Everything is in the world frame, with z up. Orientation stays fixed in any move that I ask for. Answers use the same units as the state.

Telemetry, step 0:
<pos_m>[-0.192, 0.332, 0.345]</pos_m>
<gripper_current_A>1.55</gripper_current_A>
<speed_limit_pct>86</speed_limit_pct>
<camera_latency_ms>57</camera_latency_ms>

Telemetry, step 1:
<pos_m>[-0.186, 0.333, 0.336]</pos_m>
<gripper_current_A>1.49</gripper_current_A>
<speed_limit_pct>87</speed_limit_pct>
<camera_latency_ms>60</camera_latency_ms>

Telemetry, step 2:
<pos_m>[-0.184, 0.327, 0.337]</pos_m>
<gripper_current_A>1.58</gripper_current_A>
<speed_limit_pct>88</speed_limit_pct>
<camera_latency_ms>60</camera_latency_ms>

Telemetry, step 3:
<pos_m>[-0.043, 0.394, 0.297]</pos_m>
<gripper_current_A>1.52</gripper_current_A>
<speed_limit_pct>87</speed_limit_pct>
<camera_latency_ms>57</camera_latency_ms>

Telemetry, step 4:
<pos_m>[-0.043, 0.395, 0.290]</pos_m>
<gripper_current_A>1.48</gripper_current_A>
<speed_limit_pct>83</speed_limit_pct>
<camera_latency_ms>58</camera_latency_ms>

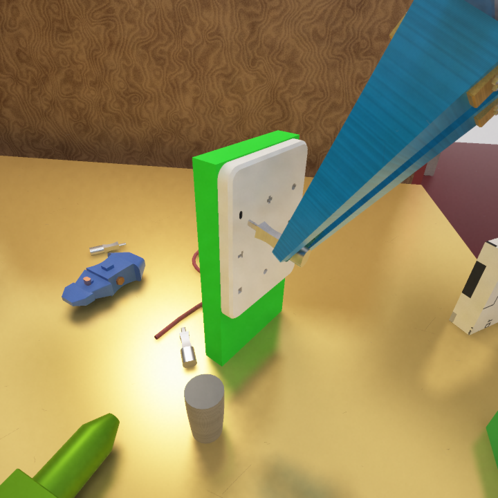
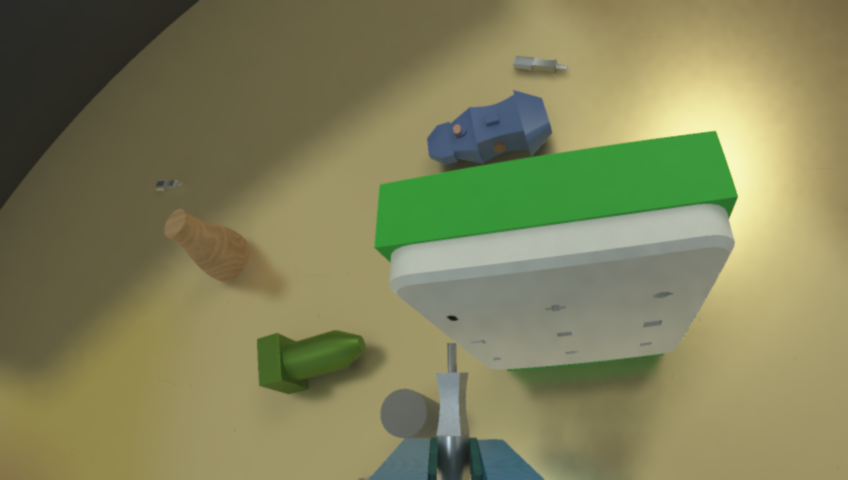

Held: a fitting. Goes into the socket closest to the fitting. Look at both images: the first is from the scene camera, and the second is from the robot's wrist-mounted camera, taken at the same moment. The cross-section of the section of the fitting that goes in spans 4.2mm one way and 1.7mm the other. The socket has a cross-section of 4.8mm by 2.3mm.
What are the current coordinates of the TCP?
[-0.043, 0.395, 0.290]
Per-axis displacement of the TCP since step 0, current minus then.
[0.149, 0.063, -0.055]
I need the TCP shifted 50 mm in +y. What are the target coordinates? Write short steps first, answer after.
Now at [-0.043, 0.395, 0.290]
Move by [0.000, 0.050, 0.000]
x: -0.043 + 0.000 = -0.043
y: 0.395 + 0.050 = 0.445
z: 0.290 + 0.000 = 0.290
Final answer: [-0.043, 0.445, 0.290]
